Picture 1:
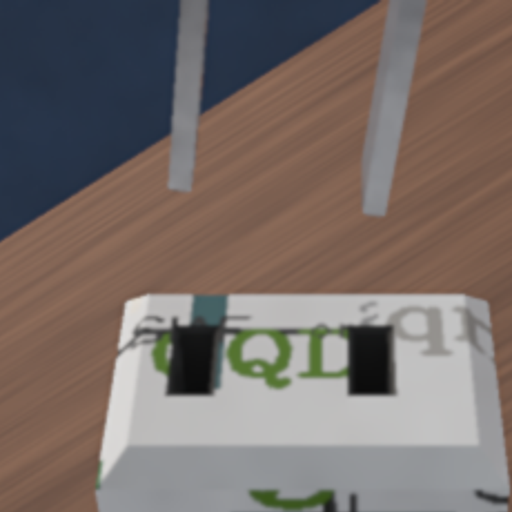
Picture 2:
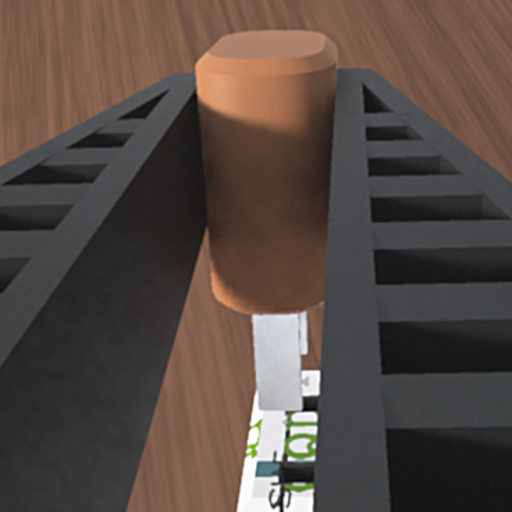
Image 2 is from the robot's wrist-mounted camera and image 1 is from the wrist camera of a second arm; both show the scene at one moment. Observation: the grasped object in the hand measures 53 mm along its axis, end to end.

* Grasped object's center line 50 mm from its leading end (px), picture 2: [270, 62]
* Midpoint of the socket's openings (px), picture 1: [282, 359]
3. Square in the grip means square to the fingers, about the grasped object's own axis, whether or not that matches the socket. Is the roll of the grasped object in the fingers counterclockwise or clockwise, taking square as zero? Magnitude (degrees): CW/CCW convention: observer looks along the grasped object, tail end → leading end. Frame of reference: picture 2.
Counterclockwise, 0.1 degrees
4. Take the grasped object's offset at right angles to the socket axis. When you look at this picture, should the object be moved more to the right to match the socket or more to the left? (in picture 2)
right
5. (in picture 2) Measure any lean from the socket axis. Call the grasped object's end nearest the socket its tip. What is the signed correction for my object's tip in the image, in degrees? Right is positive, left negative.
2.0°
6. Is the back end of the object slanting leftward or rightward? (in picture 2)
It slants rightward.
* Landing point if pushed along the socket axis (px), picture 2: [289, 436]
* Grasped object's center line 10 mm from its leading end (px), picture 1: [296, 39]
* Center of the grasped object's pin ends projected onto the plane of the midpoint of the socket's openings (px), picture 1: [283, 334]
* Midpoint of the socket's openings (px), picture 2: [307, 436]
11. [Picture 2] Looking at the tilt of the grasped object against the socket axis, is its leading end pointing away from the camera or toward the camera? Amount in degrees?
Toward, 8.0 degrees
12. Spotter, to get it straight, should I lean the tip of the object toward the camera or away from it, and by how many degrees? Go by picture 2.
Away from the camera, 8.0°
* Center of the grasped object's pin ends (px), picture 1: [278, 180]
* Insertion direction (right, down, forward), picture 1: [0.00, 0.69, 0.73]
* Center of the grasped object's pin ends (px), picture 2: [284, 379]
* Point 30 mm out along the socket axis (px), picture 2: [297, 288]
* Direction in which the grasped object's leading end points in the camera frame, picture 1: [-0.14, 0.67, 0.73]
